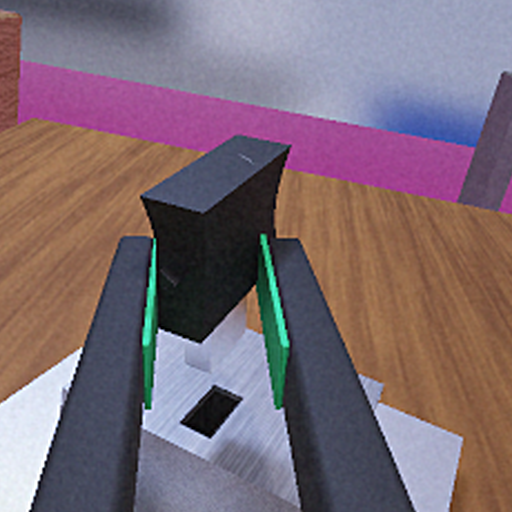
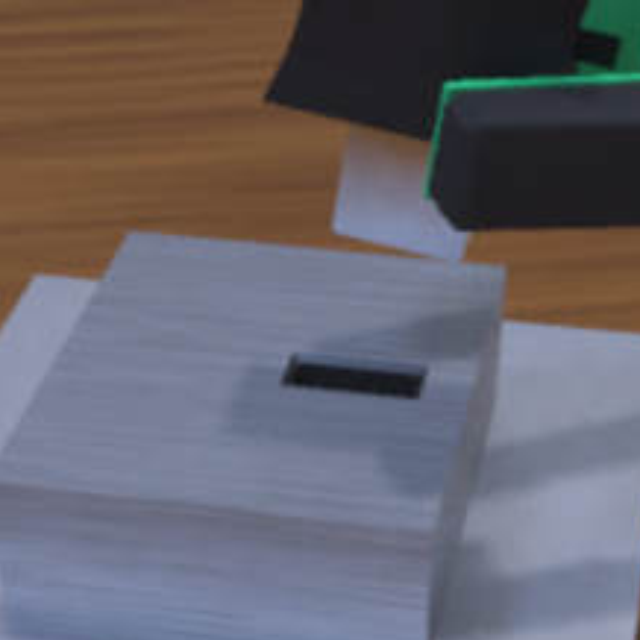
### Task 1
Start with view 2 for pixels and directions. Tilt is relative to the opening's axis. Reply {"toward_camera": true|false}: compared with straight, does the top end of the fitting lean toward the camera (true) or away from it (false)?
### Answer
{"toward_camera": true}

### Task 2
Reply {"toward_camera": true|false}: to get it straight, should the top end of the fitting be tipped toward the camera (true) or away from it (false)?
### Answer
{"toward_camera": false}

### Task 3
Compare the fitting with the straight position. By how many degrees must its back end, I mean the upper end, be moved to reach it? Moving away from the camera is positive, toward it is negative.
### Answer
+6°

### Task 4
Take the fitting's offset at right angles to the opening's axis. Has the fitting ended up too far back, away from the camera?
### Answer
No

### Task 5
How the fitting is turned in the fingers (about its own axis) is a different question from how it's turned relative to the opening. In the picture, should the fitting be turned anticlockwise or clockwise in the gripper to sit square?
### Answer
anticlockwise

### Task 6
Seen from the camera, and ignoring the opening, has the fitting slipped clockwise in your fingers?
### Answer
Yes

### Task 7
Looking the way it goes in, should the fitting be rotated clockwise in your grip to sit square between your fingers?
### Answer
No

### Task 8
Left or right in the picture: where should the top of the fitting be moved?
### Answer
Left

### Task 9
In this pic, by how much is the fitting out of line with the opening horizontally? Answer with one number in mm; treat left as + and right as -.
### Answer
-5.4 mm

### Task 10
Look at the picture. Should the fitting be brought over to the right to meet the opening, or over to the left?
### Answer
left

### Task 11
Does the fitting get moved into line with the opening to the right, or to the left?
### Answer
left
